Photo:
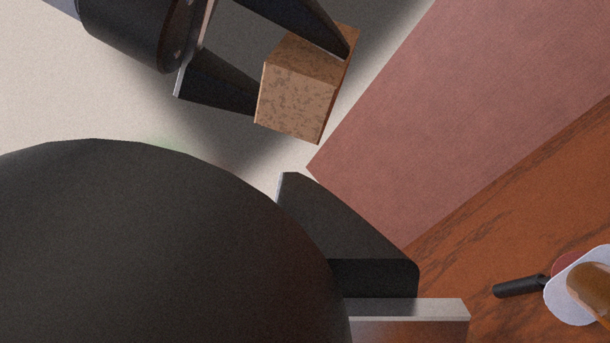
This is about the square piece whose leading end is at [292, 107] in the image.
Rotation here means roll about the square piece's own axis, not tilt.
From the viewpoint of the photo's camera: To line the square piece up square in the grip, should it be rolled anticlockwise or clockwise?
clockwise
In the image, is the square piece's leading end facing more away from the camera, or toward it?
toward
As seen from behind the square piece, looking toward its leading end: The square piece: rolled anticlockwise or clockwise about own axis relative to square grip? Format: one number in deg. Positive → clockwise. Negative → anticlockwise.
+14
